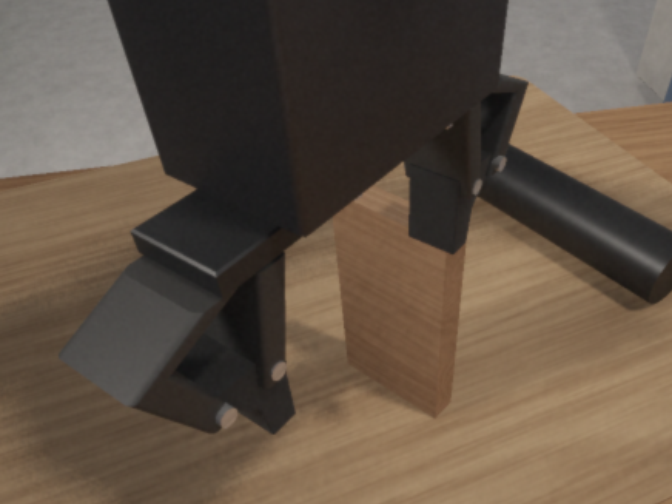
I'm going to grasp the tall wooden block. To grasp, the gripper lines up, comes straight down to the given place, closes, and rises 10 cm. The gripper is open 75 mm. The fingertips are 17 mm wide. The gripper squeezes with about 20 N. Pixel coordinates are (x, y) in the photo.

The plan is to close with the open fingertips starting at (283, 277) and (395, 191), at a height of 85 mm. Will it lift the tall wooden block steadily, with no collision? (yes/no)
yes
